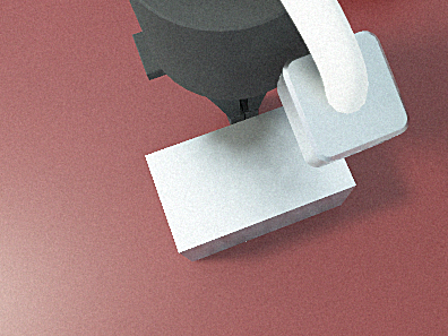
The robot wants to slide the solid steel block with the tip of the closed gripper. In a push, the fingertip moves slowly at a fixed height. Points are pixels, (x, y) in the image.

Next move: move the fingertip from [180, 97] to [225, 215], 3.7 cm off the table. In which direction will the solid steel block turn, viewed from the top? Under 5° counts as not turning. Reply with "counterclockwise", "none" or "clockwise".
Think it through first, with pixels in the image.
In the image, it goes mostly down.
The center of mass is at [250, 182]. Projected to the push's height, it's at [250, 176].
The push's line passes left of the center of mass.
Pushing down, left of the center of mass, turns it counterclockwise.
Answer: counterclockwise
